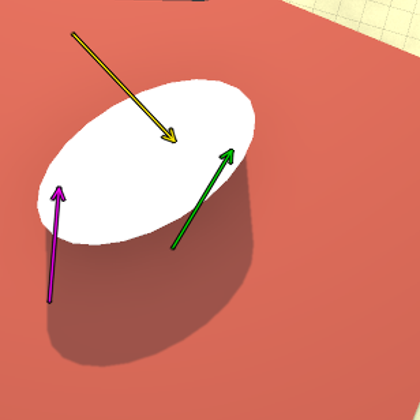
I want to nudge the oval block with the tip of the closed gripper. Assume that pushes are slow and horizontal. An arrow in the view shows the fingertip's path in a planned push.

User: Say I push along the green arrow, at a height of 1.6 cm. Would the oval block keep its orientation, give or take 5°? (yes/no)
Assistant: no
